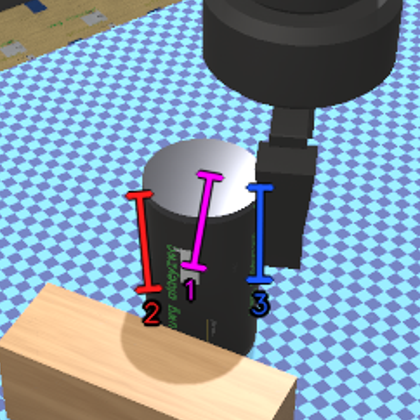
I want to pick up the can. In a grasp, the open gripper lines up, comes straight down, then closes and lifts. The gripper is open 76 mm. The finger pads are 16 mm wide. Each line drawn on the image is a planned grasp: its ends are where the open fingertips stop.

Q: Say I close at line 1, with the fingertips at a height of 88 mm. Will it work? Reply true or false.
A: true
